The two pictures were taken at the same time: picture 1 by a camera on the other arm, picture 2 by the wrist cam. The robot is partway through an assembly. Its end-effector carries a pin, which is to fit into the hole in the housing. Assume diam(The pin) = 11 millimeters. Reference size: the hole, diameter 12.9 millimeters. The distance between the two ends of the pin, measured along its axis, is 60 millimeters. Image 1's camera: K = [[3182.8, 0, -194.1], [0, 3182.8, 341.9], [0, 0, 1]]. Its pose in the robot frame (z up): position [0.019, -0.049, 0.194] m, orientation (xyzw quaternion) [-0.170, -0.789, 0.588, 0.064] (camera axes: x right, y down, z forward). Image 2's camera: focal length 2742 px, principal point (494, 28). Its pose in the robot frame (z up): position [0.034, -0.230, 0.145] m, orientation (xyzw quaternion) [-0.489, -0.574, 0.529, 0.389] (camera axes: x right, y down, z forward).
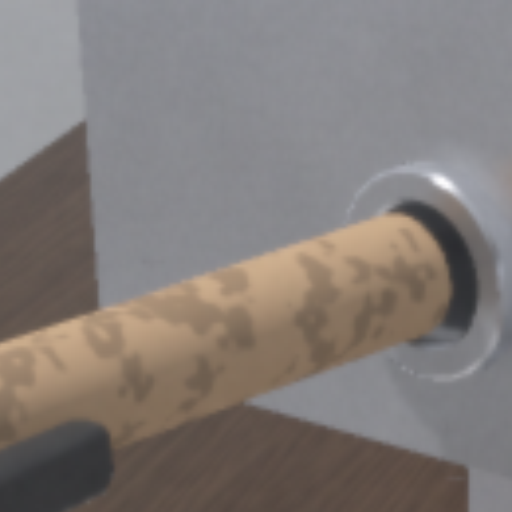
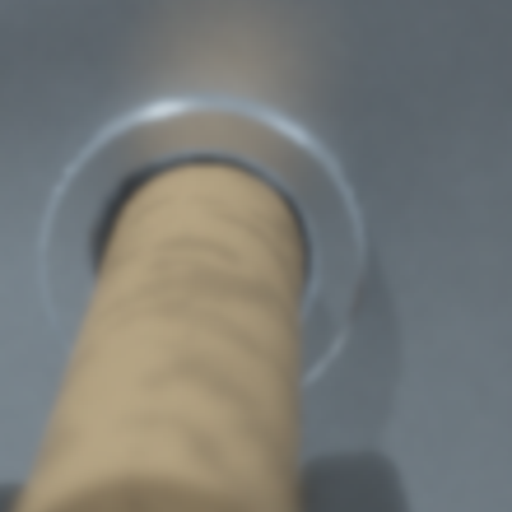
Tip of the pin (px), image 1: (402, 275)
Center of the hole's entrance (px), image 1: (418, 275)
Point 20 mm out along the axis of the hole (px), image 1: (253, 333)
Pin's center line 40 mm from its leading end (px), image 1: (53, 398)
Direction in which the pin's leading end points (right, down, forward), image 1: [0.80, -0.26, 0.54]
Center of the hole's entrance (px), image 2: (202, 263)
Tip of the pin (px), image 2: (206, 260)
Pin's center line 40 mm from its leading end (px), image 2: (171, 460)
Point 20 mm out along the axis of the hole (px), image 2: (188, 348)
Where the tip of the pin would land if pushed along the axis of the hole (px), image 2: (208, 251)
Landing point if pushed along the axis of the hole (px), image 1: (421, 268)
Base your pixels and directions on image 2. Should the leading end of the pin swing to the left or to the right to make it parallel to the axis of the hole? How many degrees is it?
0°
